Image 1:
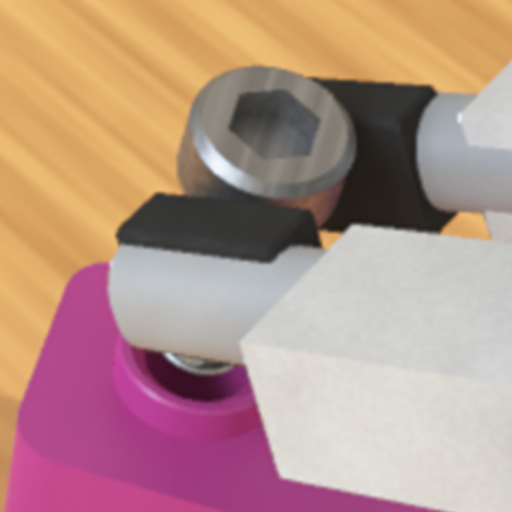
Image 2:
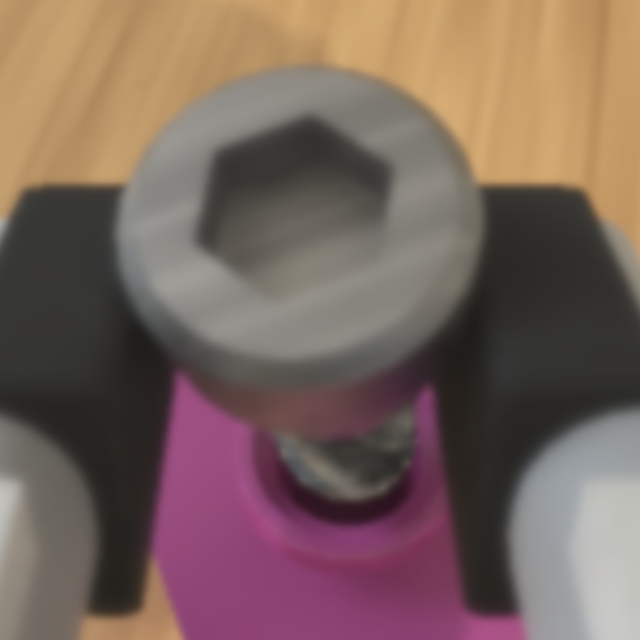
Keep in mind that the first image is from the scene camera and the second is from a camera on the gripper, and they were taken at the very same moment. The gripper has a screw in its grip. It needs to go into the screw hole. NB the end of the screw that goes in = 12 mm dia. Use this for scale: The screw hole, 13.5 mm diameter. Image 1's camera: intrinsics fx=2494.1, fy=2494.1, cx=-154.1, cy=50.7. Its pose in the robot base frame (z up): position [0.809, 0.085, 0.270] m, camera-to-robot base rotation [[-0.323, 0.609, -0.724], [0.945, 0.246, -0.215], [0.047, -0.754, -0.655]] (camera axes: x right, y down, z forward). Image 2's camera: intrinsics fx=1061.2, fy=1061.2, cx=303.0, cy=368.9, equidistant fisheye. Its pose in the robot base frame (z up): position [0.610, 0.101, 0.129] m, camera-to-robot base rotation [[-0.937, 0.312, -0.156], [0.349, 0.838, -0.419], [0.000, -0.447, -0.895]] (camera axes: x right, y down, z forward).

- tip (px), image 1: (200, 336)
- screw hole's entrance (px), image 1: (200, 349)
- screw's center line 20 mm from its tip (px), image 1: (233, 243)
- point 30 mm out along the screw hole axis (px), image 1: (237, 174)
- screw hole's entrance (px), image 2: (349, 447)
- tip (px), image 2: (349, 435)
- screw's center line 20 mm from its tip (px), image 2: (331, 358)
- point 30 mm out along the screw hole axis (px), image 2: (368, 267)
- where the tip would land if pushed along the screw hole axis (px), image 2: (348, 444)
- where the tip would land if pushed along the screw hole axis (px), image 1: (198, 348)
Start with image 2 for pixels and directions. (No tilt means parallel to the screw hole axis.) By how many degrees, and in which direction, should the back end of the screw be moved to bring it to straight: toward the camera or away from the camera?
8°, away from the camera
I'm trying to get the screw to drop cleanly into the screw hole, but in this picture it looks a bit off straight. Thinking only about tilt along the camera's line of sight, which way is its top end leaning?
Toward the camera
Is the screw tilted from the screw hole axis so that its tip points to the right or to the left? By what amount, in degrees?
right, 5 degrees
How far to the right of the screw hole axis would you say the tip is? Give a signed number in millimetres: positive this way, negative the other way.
-0.1
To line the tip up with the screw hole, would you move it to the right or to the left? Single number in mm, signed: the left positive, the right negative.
-0.1
